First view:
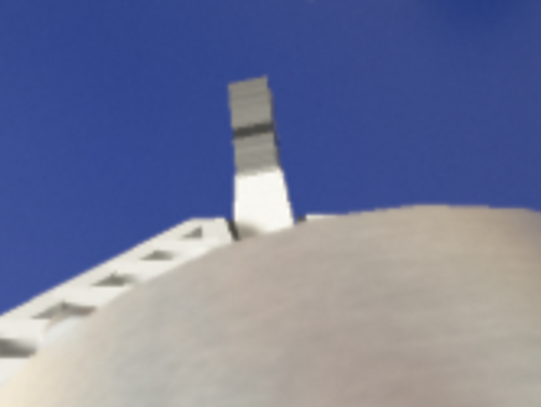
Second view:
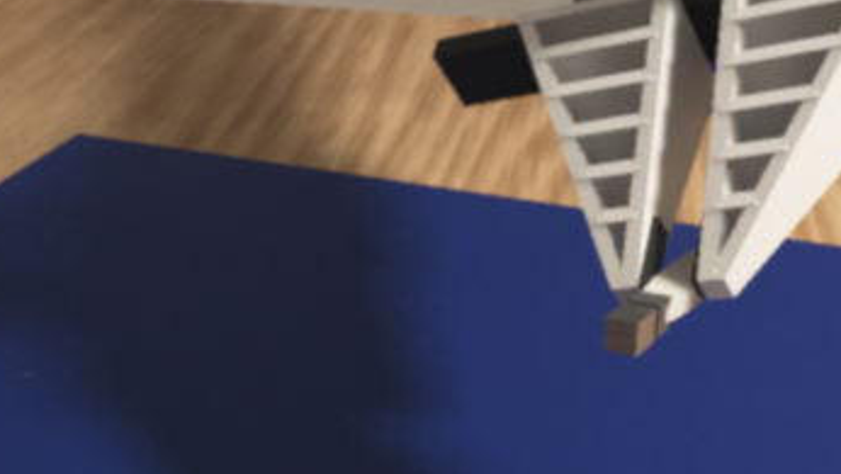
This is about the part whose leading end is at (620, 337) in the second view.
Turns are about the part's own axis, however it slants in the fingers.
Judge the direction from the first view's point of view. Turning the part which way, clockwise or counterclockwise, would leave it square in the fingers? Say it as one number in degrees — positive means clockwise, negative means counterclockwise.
15
